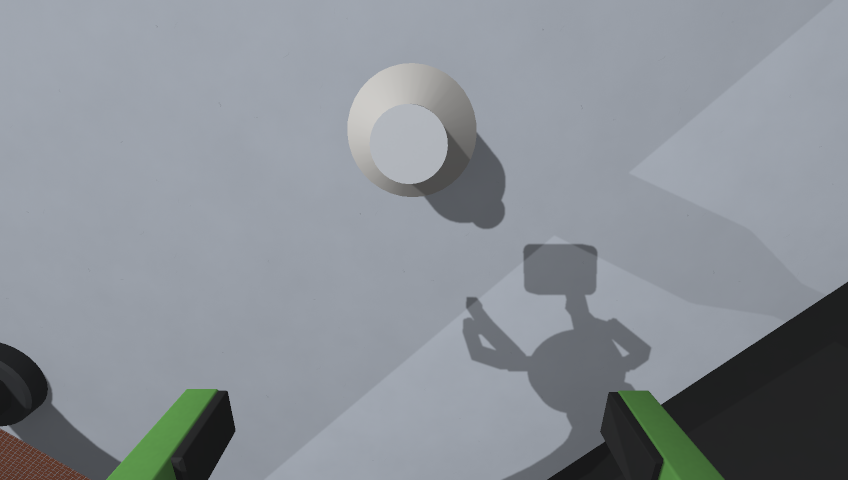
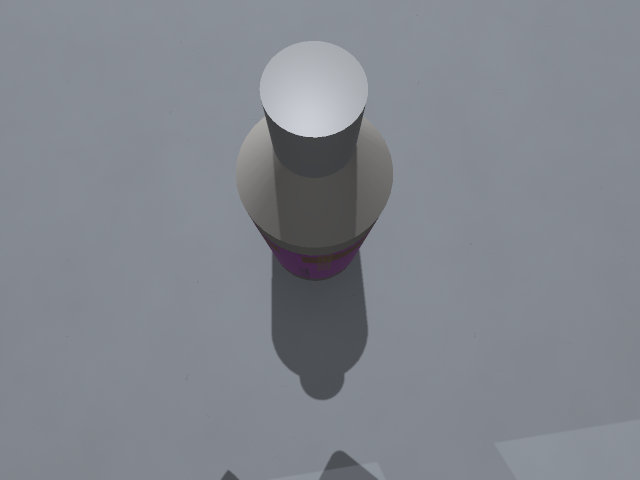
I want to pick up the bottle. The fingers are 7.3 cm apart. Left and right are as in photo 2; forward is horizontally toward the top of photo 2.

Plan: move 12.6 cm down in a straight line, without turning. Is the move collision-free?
Yes
